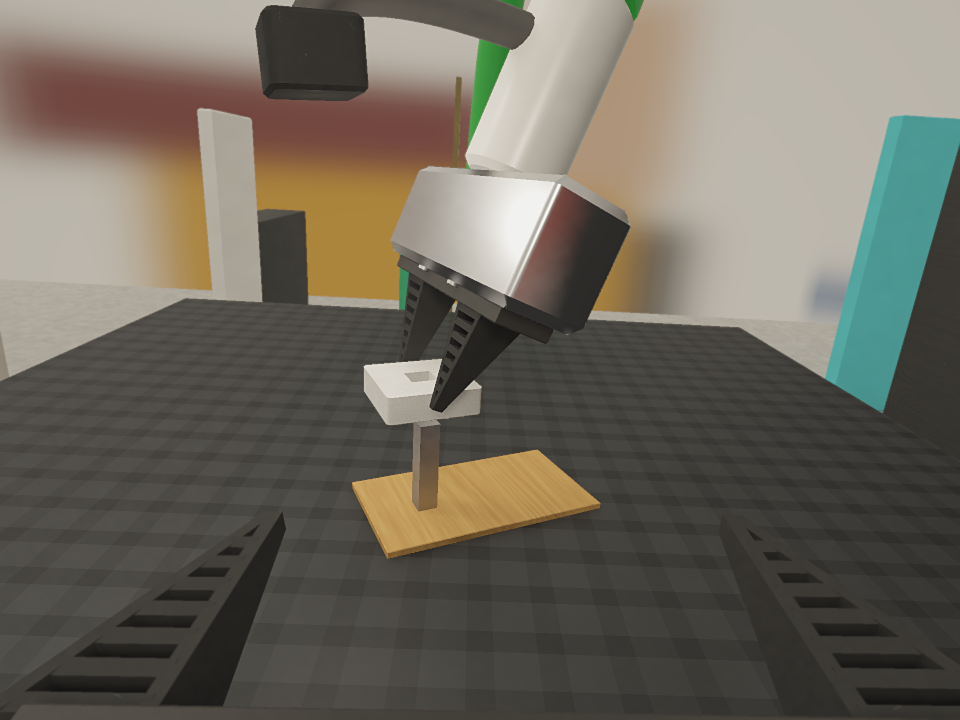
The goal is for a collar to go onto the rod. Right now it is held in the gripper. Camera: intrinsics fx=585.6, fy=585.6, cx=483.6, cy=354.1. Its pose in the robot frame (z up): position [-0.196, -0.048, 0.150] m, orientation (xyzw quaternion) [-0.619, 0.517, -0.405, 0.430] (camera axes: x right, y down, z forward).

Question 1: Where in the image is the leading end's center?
(420,401)
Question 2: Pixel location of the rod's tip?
(426,421)
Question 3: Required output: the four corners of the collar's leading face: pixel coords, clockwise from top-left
(363,390), (447,381), (481,414), (387,426)
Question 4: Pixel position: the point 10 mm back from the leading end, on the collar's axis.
(420,379)
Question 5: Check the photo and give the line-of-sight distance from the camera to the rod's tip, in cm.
25.6 cm
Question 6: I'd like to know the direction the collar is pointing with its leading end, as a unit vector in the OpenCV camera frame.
[-0.06, 0.95, 0.30]
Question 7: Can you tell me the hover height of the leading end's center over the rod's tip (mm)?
8.8 mm
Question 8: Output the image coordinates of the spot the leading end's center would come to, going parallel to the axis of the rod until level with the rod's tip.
(419,420)
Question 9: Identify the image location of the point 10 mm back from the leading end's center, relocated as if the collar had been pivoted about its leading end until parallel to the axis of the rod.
(420,379)
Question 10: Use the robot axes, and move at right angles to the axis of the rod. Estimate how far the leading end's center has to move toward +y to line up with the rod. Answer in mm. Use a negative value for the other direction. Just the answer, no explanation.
-3.2
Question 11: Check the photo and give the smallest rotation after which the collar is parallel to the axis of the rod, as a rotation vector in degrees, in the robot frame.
[0, 0, 0]
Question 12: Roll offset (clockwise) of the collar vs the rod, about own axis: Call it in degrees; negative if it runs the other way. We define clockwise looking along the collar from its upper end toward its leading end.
+1
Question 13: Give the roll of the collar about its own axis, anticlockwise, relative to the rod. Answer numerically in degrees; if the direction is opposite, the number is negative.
-1
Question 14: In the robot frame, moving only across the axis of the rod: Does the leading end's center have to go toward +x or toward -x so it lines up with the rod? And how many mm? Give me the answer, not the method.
-x, 0.2 mm
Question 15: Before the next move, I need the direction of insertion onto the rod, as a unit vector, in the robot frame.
[0.00, 0.00, -1.00]
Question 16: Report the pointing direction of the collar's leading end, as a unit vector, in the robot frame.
[0.00, 0.00, -1.00]
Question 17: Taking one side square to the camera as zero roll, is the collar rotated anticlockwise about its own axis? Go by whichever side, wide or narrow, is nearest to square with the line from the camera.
yes
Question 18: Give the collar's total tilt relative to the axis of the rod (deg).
0°
